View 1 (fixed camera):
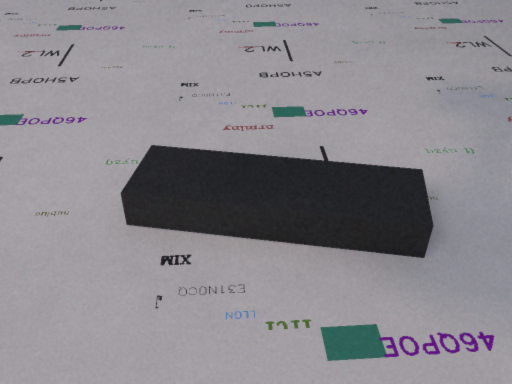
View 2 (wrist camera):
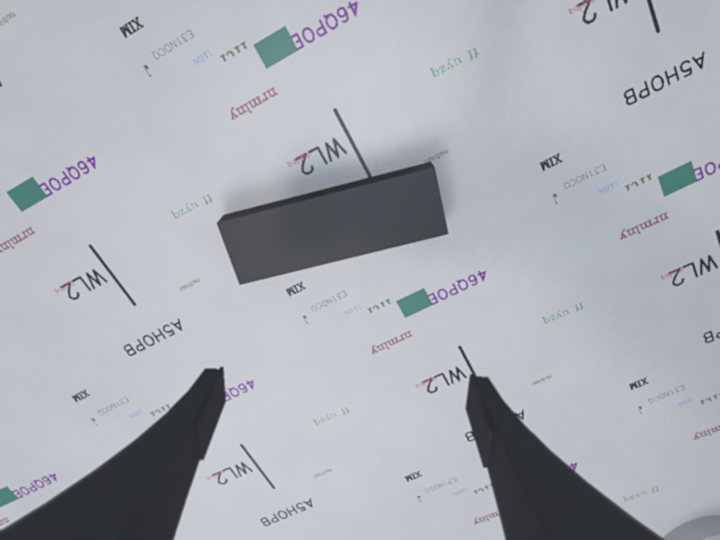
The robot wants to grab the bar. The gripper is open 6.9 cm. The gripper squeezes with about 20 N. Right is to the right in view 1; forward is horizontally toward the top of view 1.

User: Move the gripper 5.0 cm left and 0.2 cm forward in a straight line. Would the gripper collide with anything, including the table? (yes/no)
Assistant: no
